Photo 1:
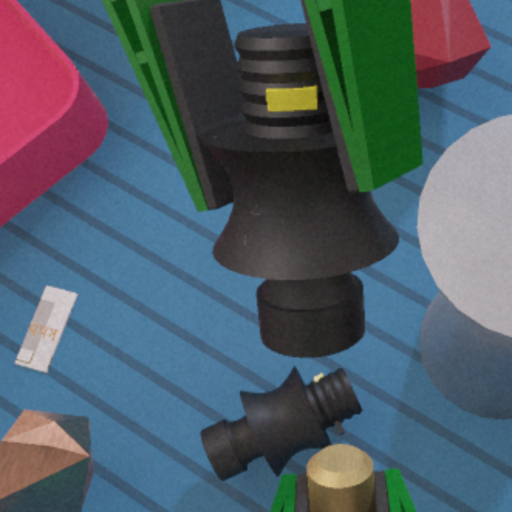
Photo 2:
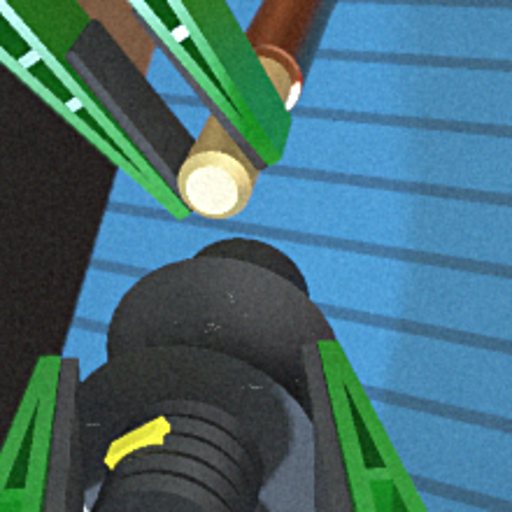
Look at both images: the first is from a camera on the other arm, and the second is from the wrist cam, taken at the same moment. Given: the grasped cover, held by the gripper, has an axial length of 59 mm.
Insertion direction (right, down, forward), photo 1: [0.04, 0.91, 0.40]
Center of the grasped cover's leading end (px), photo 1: (313, 332)
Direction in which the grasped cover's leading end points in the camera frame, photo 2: [0.21, -0.36, 0.91]
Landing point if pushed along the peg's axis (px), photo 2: (268, 229)
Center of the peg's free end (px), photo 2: (211, 190)
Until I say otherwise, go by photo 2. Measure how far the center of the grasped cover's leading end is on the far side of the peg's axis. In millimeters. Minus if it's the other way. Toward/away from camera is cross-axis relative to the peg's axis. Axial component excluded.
3
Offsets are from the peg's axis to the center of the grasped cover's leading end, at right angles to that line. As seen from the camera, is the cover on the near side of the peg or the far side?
far
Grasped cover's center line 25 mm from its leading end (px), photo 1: (303, 214)
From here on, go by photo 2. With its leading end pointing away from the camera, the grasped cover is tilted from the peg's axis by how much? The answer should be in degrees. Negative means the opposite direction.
1
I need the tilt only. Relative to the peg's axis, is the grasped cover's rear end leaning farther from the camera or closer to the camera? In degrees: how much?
1° closer
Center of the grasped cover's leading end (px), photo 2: (245, 294)
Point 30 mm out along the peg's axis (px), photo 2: (171, 276)
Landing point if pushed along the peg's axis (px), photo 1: (318, 426)
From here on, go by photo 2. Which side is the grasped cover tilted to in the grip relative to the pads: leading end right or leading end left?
Right
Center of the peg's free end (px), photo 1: (339, 458)
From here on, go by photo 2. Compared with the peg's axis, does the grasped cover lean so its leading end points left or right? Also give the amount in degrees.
1° left
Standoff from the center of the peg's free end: 22 mm
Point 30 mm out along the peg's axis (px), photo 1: (333, 323)
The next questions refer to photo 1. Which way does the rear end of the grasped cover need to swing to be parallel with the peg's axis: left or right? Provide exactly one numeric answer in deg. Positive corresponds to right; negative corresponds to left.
1
